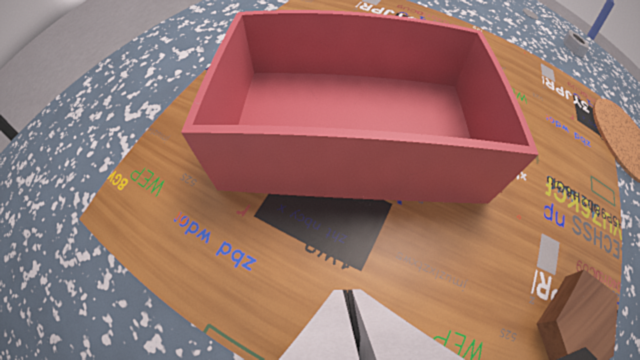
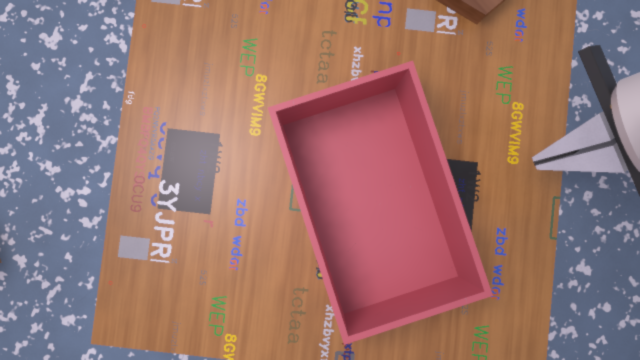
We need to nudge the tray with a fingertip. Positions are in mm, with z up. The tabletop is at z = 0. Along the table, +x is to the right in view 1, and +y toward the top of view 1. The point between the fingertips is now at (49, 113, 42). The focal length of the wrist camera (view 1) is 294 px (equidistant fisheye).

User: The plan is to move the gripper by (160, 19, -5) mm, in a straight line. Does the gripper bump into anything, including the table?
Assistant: No

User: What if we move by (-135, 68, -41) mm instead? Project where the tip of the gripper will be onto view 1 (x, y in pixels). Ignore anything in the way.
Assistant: (120, 180)
